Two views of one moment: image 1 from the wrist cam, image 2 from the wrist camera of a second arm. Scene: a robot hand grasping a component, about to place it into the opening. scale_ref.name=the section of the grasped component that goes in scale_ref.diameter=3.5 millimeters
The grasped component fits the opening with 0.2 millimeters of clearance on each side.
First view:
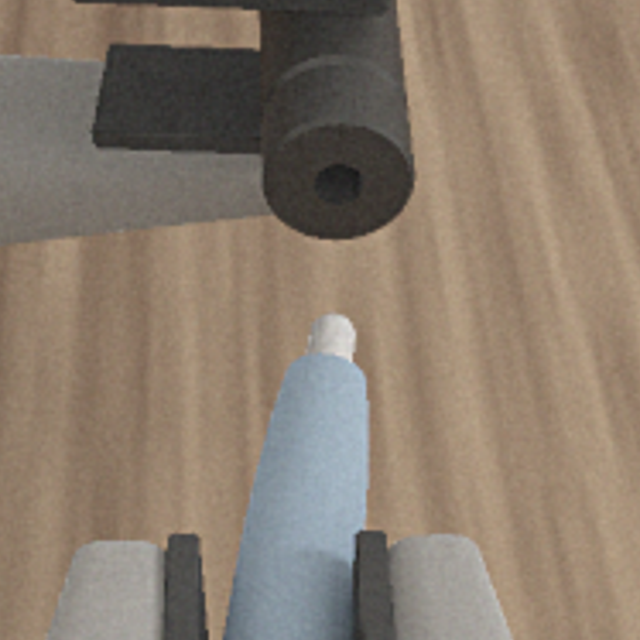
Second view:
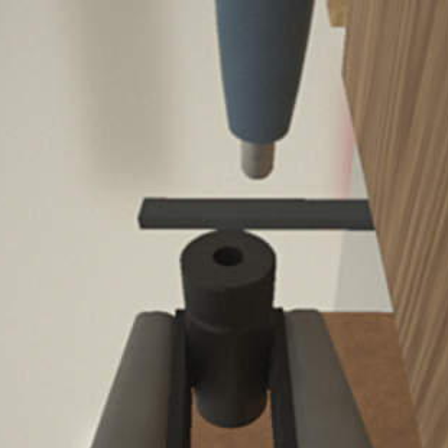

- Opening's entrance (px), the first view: [338, 185]
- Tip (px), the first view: [333, 326]
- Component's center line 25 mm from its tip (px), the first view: [293, 605]
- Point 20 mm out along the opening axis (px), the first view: [350, 376]
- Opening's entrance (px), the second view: [228, 256]
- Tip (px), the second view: [256, 171]
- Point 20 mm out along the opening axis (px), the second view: [224, 92]
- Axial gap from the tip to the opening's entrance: 12.1 mm
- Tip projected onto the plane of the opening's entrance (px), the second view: [254, 260]
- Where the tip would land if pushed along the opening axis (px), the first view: [327, 217]
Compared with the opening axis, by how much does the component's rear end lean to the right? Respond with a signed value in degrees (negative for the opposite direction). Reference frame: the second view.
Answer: 1
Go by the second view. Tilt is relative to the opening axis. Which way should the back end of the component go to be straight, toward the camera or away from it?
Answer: Away from the camera, by 8°.
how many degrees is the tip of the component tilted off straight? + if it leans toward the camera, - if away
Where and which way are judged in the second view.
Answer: -8°
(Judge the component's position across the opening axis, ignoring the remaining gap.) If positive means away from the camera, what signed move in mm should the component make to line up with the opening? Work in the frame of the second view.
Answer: +0.7 mm
